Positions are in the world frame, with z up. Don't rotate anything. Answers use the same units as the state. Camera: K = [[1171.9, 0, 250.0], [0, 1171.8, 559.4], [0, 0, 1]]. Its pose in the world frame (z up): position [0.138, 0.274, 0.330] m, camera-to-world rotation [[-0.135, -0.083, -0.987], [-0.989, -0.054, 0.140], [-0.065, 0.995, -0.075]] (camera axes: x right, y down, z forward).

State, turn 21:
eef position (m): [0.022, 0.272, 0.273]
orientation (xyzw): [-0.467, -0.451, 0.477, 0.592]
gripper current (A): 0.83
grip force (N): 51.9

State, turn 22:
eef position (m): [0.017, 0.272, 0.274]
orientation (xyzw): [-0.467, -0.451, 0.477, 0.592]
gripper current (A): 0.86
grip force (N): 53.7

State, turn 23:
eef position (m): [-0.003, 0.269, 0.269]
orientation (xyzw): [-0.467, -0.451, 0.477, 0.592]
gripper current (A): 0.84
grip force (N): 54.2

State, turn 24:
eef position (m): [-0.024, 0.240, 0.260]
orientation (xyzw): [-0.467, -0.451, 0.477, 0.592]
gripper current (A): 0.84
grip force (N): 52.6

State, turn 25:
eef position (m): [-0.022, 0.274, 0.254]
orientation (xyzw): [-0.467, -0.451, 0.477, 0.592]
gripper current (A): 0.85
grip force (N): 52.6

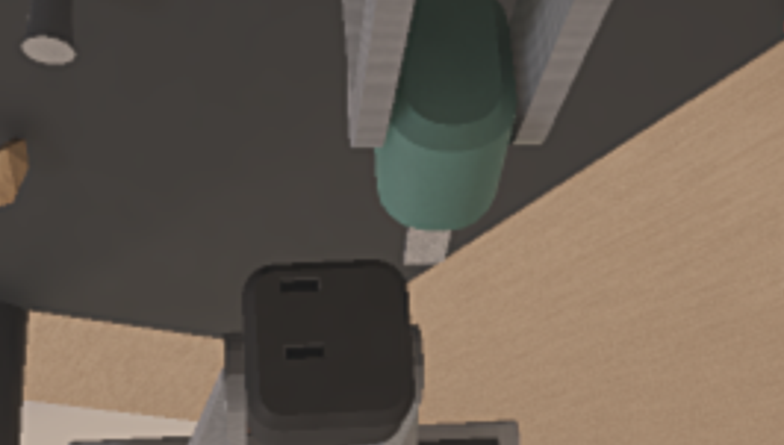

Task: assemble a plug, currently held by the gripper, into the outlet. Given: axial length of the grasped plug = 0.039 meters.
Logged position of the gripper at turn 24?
[-0.024, 0.240, 0.260]
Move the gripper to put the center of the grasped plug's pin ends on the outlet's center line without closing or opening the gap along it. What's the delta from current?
[0.003, 0.017, 0.007]
